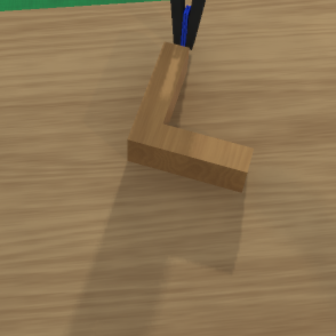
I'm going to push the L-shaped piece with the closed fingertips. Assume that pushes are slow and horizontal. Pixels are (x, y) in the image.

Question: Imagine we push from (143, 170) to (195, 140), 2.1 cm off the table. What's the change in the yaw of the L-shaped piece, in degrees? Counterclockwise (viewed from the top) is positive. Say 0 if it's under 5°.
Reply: 15
